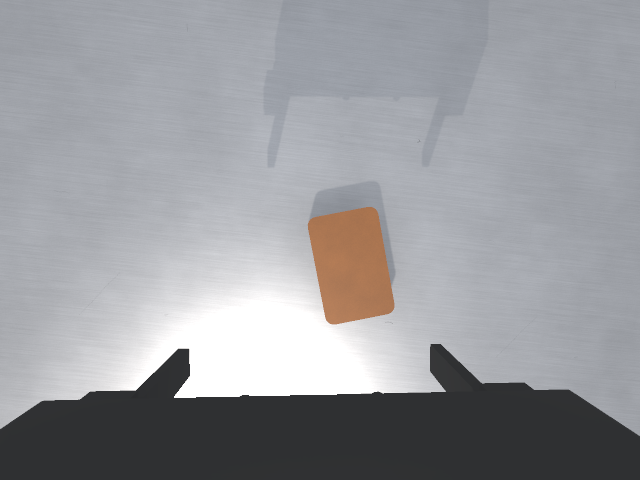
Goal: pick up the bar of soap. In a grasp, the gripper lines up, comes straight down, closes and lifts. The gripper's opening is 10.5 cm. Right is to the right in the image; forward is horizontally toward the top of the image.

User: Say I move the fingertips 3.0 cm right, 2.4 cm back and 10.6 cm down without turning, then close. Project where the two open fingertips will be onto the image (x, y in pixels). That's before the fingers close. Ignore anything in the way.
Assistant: (280, 333) and (419, 331)

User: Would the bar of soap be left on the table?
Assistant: Yes

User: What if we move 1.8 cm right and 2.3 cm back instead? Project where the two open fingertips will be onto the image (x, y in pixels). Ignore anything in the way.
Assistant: (233, 411) and (468, 406)

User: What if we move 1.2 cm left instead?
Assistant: (161, 361) and (401, 357)

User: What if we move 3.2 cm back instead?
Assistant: (192, 432) and (427, 427)

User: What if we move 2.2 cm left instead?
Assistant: (139, 361) and (380, 357)

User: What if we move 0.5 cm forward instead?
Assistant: (190, 350) and (429, 346)

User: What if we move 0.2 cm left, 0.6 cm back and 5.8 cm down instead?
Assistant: (221, 330) and (393, 327)

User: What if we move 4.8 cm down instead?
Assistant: (219, 326) and (400, 324)

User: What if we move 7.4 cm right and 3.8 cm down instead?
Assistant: (349, 331) and (535, 328)
